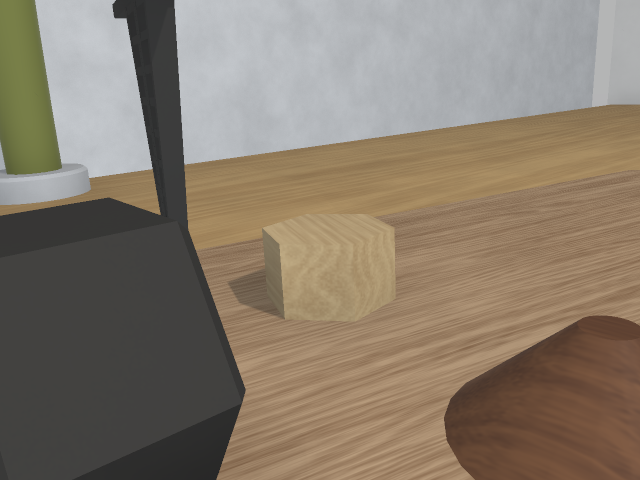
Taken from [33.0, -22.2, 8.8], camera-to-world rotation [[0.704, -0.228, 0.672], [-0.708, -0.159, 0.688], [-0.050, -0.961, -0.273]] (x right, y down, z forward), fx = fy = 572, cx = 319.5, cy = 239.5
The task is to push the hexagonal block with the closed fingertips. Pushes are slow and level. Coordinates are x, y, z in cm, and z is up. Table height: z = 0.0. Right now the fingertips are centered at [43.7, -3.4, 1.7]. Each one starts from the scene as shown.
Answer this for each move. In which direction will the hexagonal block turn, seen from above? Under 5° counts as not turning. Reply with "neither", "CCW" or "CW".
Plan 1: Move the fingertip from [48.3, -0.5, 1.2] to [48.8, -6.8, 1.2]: neither
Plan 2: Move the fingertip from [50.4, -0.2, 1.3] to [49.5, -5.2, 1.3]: CW
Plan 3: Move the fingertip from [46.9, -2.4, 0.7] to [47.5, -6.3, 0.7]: CCW
